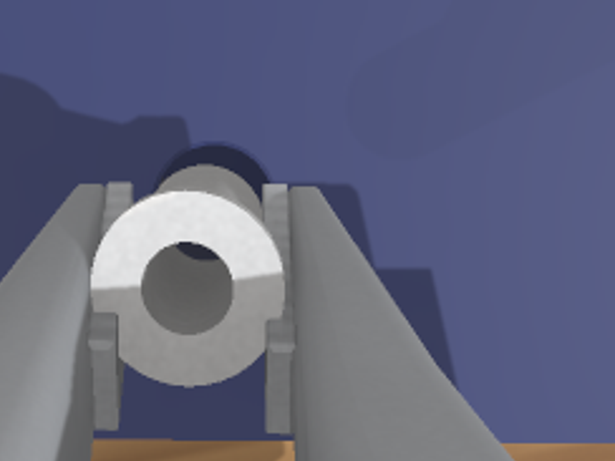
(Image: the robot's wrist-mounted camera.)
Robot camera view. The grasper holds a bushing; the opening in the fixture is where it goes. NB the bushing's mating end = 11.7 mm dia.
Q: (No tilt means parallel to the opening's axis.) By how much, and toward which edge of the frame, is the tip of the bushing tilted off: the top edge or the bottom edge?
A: 2° toward the top edge
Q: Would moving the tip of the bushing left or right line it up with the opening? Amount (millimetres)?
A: right, 1 mm
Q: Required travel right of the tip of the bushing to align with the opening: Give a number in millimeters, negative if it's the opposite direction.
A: 1
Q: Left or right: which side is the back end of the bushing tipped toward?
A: Left
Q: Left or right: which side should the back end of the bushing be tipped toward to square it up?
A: Right
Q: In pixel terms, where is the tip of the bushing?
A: [205, 223]
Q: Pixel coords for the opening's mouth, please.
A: [214, 204]
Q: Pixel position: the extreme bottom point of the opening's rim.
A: [214, 263]
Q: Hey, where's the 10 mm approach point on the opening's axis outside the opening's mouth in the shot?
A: [213, 217]
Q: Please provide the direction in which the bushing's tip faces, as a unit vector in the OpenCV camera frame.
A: [0.10, 0.02, 0.99]
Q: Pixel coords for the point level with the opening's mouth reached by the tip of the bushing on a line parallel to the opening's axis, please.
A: [207, 205]
